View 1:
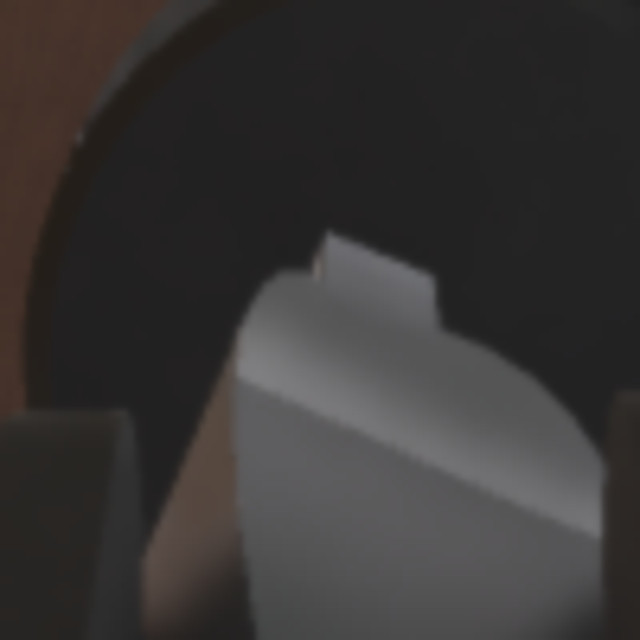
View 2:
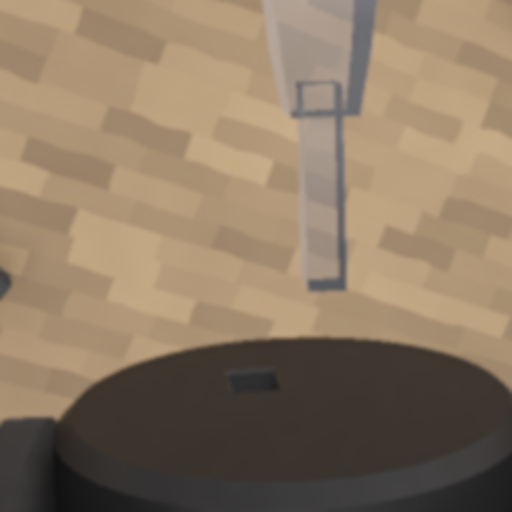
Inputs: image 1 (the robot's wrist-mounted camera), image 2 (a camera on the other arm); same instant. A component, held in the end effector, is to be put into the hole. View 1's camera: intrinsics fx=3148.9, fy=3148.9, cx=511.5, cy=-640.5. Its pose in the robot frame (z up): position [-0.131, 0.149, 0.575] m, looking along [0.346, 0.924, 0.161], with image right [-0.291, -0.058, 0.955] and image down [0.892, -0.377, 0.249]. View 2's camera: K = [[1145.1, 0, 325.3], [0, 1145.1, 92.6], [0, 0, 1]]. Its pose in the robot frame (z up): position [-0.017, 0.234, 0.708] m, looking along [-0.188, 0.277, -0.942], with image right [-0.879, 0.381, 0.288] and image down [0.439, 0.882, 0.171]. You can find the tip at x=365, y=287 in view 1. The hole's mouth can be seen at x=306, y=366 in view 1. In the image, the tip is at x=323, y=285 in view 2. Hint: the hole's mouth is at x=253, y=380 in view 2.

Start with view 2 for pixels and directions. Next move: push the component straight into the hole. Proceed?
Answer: No. Move the component 7.1 mm left. Then slide it straight in.
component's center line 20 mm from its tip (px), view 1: x=368, y=395
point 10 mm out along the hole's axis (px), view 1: x=304, y=419
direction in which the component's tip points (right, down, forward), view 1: [-0.05, 0.05, 1.00]
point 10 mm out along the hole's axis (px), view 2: x=250, y=279
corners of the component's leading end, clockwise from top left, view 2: x=301, y=279, x=338, y=277, x=347, y=290, x=307, y=292
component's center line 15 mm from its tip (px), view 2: x=319, y=132
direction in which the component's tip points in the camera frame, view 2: [0.02, 1.00, 0.06]
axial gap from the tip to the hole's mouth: 9.1 mm
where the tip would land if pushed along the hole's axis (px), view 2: x=325, y=376
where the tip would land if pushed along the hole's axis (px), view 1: x=364, y=247
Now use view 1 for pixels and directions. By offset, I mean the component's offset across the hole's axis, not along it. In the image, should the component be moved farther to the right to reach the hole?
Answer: No
